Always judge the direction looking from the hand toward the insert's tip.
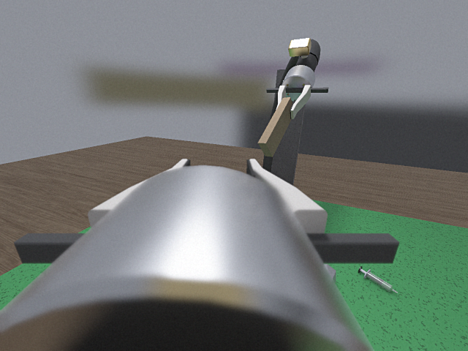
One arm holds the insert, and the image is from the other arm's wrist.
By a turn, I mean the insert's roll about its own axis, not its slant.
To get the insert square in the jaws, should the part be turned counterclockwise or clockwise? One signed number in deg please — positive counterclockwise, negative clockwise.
+11
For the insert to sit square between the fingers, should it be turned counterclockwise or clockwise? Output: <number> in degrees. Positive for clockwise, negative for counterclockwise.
-11
